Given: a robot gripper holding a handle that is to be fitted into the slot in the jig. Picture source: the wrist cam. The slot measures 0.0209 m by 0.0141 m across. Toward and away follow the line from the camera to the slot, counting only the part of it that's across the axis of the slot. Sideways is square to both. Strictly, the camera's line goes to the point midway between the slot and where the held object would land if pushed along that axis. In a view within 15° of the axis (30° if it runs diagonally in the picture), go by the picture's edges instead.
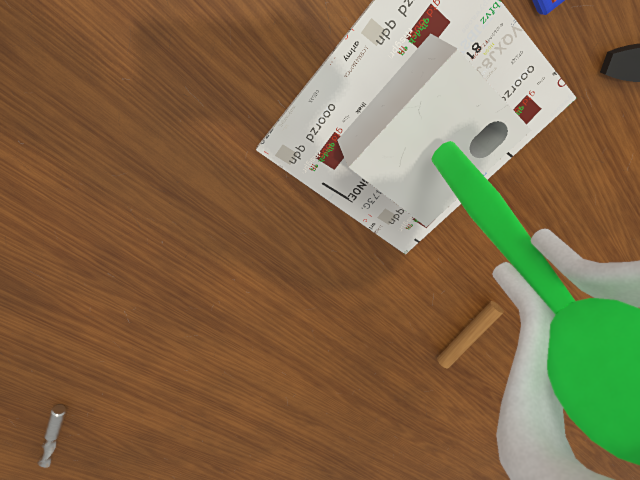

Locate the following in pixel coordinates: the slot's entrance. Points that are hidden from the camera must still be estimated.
(488, 140)
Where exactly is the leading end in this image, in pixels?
(441, 149)
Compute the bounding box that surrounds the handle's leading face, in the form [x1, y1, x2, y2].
[434, 143, 448, 156]
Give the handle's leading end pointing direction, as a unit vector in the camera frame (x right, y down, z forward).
[-0.05, -0.54, 0.84]
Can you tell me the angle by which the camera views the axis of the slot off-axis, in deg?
35
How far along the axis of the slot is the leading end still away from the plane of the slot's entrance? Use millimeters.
9.0 mm
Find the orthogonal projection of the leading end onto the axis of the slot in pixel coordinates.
(496, 147)
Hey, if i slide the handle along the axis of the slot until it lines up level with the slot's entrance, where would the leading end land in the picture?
(434, 142)
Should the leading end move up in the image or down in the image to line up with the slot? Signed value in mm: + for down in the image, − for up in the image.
-18.4
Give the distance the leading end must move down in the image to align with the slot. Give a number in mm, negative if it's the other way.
-18.4
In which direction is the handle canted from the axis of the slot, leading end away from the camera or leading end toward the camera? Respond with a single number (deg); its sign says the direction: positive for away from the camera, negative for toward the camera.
5
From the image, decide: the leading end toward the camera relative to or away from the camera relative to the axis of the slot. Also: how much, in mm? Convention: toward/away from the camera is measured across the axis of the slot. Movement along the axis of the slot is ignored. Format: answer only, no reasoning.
21.0 mm toward
